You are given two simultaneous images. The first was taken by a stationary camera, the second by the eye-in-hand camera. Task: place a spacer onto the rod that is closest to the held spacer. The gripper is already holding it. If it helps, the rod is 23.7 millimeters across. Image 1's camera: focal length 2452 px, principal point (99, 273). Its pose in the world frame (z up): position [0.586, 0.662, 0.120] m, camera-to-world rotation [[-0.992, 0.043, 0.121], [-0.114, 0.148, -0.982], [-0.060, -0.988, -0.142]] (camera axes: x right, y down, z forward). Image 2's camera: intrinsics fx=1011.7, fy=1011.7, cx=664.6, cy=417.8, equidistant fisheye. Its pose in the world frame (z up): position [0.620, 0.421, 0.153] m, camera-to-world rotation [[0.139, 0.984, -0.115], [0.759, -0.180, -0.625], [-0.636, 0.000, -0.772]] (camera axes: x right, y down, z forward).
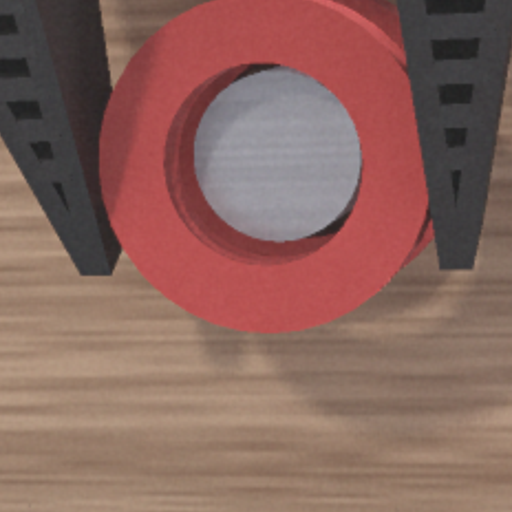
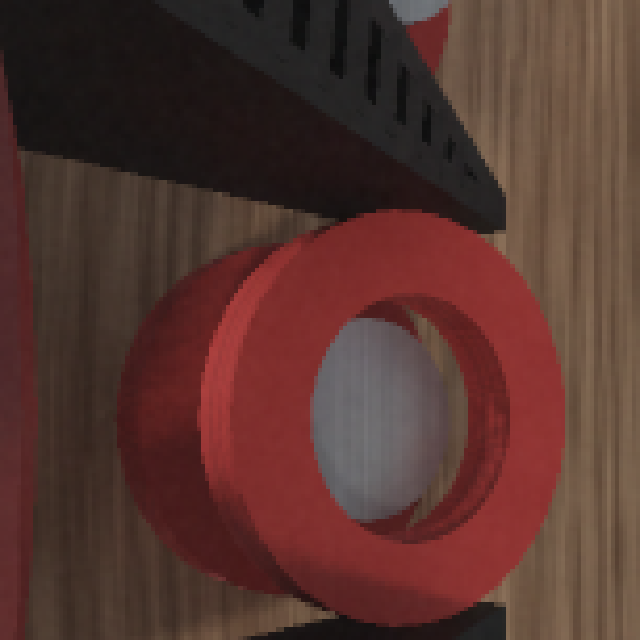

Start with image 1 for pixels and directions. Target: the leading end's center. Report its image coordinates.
(275, 158)

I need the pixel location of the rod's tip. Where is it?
(276, 156)

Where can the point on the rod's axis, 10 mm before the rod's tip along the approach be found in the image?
(259, 164)

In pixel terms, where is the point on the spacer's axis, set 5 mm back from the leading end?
(266, 162)

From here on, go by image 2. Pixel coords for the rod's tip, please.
(371, 419)

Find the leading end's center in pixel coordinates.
(378, 418)

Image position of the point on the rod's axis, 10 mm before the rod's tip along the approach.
(421, 419)

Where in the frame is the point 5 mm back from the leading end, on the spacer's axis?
(402, 418)

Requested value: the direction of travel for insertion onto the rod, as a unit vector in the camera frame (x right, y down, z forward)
[-0.77, 0.00, 0.64]

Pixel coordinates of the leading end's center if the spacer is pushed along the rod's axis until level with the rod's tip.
(371, 418)

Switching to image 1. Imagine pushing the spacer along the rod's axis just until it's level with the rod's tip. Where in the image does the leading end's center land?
(277, 157)

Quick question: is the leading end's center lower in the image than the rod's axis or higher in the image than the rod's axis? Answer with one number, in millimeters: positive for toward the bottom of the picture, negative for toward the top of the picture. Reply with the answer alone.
0.1

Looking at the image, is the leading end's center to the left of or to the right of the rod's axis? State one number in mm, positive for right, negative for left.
0.2
